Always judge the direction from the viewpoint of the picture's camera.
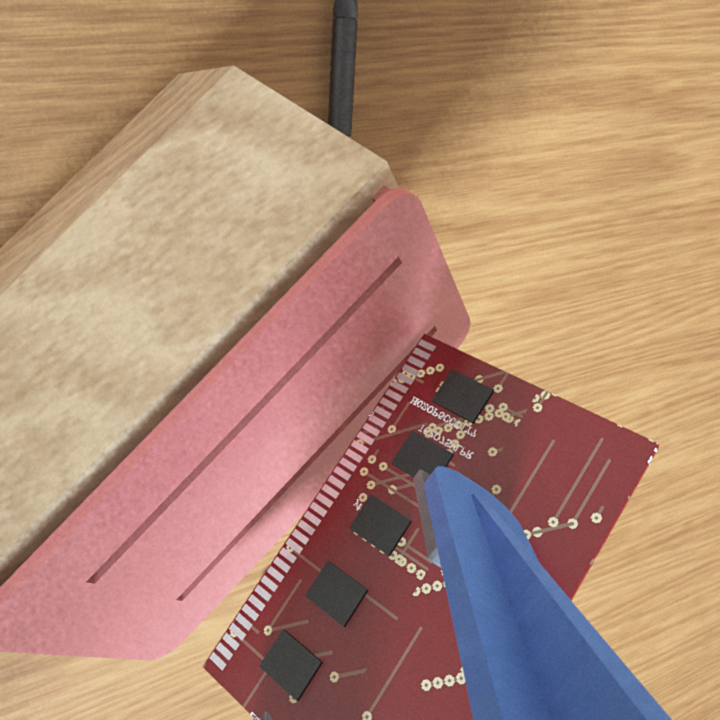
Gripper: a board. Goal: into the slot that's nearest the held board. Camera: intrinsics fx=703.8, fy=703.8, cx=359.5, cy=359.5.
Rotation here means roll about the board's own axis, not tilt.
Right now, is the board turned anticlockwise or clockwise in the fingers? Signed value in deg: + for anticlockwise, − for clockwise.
-19
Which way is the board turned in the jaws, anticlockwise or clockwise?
clockwise
